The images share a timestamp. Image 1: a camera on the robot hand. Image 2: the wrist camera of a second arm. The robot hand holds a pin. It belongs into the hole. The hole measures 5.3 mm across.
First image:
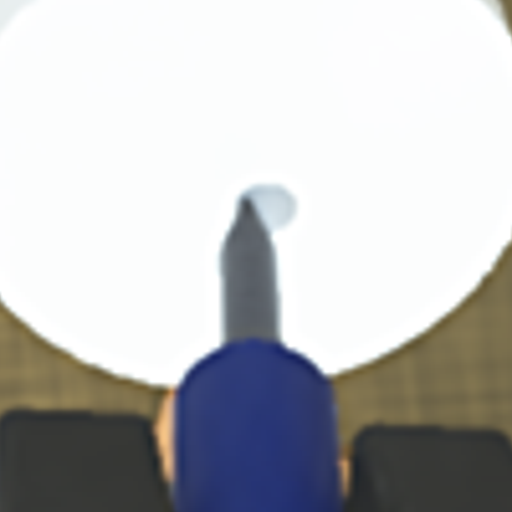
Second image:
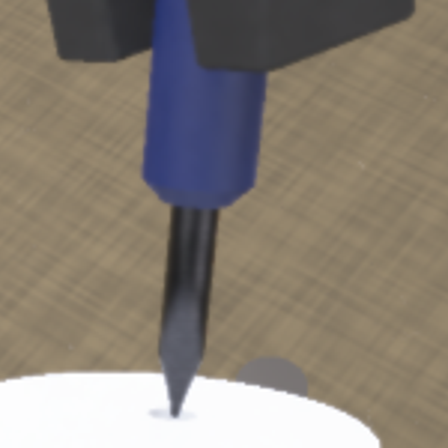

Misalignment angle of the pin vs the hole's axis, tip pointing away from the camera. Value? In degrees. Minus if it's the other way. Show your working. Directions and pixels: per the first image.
If it were straight, the pin would be seen about 37° from end-on
It's seen about 34° from end-on
Its rear end leans 37 - 34 = 3° closer to the camera, so its tip points farther from the camera
=> +3
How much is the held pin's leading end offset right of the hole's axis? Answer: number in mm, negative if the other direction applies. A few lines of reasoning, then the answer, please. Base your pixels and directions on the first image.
Tip at (245, 201), hole at (265, 209)
Gap along the axis ≈ 0.2 mm
Pushed straight in, it lands at (245, 199)
Its miss has a component of 17.4 px left
Scale that way ≈ 13.25 px/mm
Offset = 17.4 / 13.25 = 1.3 mm
=> -1.3
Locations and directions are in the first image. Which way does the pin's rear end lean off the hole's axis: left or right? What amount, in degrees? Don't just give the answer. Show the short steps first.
Tip at (245, 201)
30 mm back along its center line: (256, 456)
If it were straight, that would be at (292, 473)
The difference has a component of 32.2 px left
At about 15.37 px/mm, that's 32.2 / 15.37 = 2.1 mm
Its rear end leans asin(2.1 / 30) = 4° that way, so its tip points right
=> Left, 4 deg
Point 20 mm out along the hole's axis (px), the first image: (295, 382)
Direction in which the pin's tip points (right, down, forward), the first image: [0.10, -0.53, 0.84]
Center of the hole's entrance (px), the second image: (171, 414)
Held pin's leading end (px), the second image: (174, 417)
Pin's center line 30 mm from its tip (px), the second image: (203, 122)
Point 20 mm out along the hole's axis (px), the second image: (186, 222)
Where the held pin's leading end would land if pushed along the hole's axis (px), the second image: (174, 418)
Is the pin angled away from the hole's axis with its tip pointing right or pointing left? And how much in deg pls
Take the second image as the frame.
Left, 1 deg
